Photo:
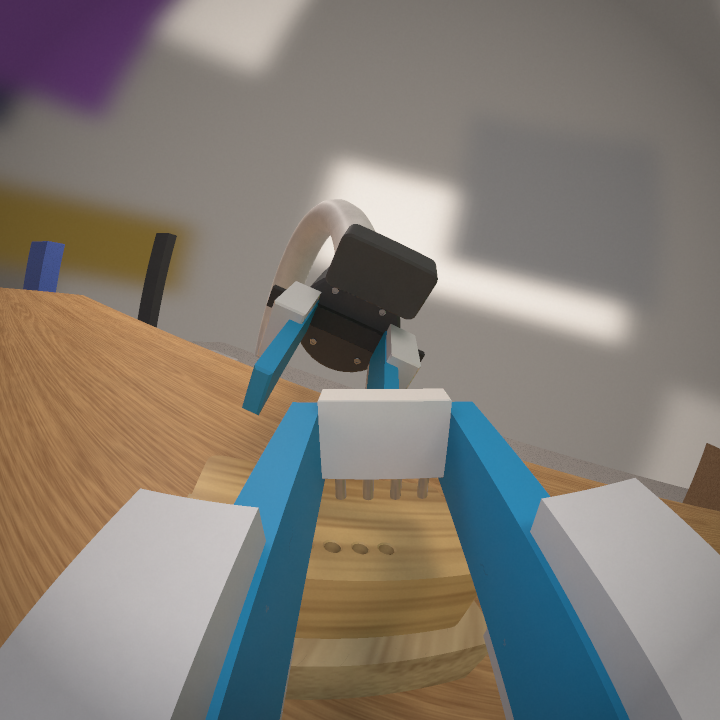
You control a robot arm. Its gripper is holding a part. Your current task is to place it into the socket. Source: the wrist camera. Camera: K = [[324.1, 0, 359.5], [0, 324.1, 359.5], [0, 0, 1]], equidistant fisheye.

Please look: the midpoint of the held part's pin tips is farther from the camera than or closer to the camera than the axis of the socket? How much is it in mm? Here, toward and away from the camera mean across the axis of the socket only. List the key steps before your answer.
Lower end at (381, 496), socket at (346, 547)
Gap along the axis ≈ 12.1 mm
Pushed straight in, it lands at (371, 527)
Its miss has a component of 25.4 px farther from the camera
Scale that way ≈ 1.97 px/mm
Offset = 25.4 / 1.97 = 12.9 mm
Answer: farther, 12.9 mm

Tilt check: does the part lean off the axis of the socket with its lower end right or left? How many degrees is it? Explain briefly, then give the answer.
Lower end at (381, 496)
30 mm back along its center line: (384, 403)
If it were straight, that would be at (411, 402)
The difference has a component of 25.5 px left
At about 3.79 px/mm, that's 25.5 / 3.79 = 6.7 mm
Its rear end leans asin(6.7 / 30) = 13° that way, so its lower end points right
Answer: right, 13°

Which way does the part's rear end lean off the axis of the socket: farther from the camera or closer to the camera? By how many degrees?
closer, 9°

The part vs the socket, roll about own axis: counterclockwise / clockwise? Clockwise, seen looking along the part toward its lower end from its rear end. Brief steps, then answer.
Across its lower end, its midline runs from (336, 496) to (426, 495)
Matched to the socket, that would run from (336, 502) to (424, 489)
So it's rolled about 13° clockwise
Answer: clockwise
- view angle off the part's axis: 52°
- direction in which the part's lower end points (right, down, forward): [0.01, 0.97, 0.23]
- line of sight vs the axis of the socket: 51°
